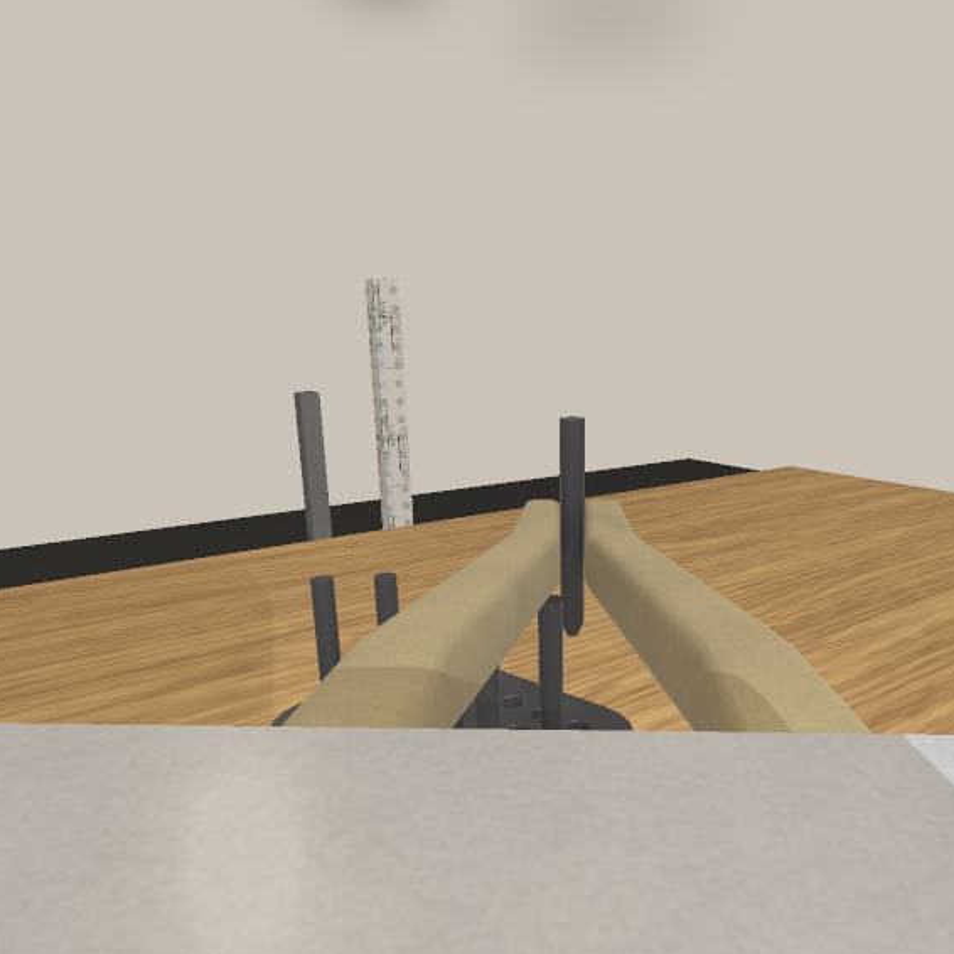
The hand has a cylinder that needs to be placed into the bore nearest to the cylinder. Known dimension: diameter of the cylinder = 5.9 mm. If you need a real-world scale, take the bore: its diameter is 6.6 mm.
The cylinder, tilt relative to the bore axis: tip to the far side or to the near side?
Far side
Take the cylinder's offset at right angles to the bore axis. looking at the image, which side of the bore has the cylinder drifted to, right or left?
left
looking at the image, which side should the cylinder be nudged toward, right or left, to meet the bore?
right
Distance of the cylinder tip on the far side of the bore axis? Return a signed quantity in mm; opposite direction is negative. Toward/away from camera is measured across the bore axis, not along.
0.7
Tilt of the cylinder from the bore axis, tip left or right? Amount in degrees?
0 deg
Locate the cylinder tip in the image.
[572, 634]
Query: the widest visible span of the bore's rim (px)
25
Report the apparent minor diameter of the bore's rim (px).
13
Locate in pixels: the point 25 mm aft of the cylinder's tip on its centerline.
[572, 540]
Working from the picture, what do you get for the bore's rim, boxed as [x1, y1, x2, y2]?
[565, 720, 590, 733]
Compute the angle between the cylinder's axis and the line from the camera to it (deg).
65
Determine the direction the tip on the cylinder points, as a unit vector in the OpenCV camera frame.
[0.01, 0.96, 0.29]
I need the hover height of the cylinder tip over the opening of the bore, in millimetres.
25.8
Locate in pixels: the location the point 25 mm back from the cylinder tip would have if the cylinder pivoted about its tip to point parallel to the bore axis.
[571, 539]
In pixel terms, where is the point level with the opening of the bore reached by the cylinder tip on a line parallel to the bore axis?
[572, 725]
